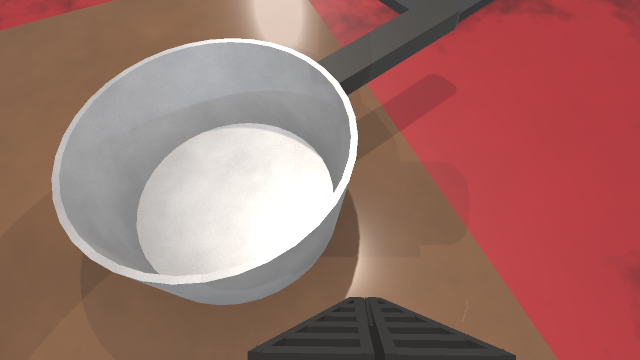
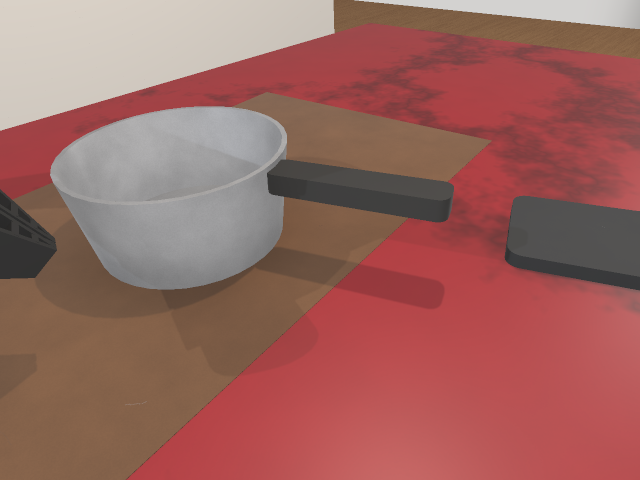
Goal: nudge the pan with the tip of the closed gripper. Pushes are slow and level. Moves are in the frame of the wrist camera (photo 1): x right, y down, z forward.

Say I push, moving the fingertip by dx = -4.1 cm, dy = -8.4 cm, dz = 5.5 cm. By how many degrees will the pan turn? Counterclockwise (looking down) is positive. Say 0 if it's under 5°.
24

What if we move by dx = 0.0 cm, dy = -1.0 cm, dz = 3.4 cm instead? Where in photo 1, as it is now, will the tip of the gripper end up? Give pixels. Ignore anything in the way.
[355, 273]
